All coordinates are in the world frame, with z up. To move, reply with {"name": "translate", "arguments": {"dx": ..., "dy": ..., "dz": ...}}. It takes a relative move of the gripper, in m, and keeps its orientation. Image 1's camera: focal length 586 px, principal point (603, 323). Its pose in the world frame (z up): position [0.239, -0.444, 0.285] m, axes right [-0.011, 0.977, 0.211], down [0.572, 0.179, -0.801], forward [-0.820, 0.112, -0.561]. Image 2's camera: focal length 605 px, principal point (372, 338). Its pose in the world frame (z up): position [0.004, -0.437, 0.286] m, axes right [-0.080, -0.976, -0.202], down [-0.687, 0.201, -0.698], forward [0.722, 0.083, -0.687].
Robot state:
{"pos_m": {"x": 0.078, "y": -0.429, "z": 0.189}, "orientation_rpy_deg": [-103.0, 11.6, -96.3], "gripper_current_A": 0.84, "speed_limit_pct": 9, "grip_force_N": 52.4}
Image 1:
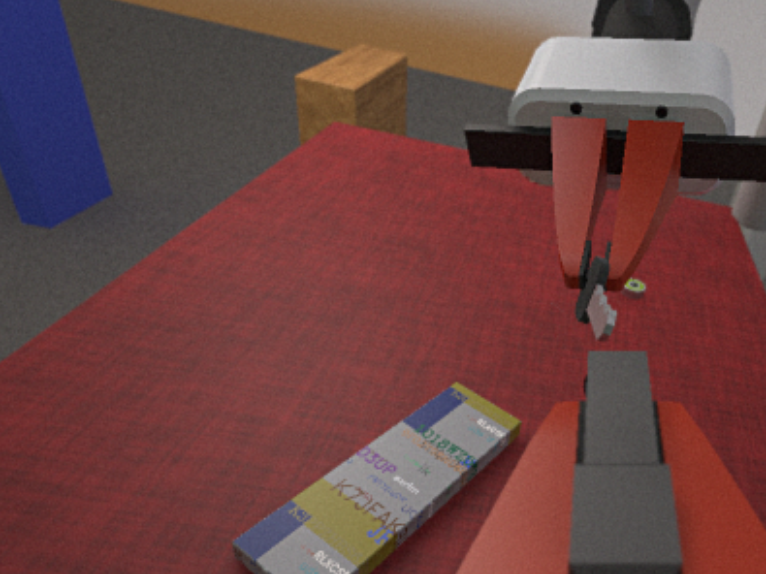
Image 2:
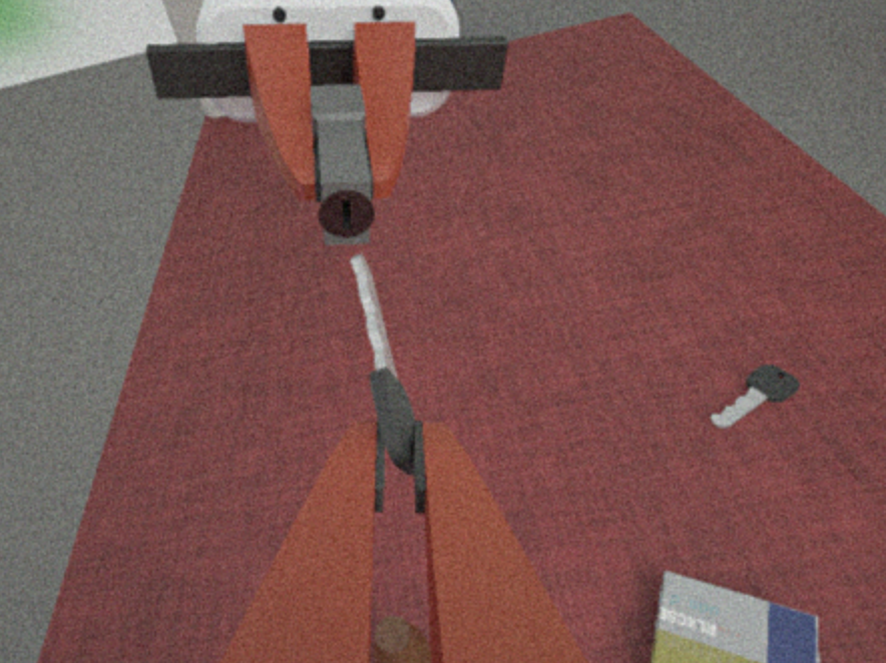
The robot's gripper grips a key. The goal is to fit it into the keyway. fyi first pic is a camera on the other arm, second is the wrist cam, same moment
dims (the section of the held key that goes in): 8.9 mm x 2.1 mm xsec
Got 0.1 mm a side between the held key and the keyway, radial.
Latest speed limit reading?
9%
